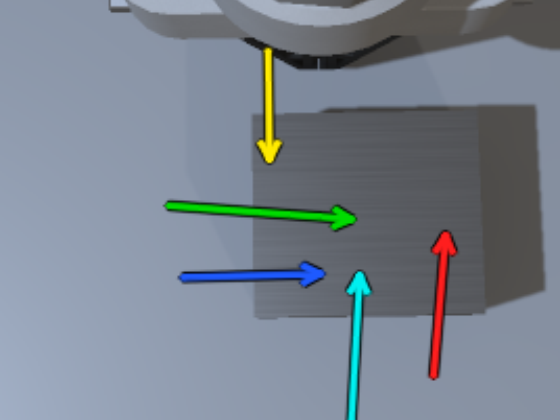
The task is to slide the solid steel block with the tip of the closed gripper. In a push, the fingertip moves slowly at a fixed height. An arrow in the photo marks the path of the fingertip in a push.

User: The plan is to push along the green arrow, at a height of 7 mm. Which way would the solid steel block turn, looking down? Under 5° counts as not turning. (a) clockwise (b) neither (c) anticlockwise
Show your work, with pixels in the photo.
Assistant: The push goes from [168, 205] to [351, 219].
In the photo, it goes mostly right.
The center of mass is at [363, 218]. Projected to the push's height, it's at [361, 223].
The push's line passes through the center of mass.
Pushing right, through the center of mass, slides it with almost no turn.
Answer: b
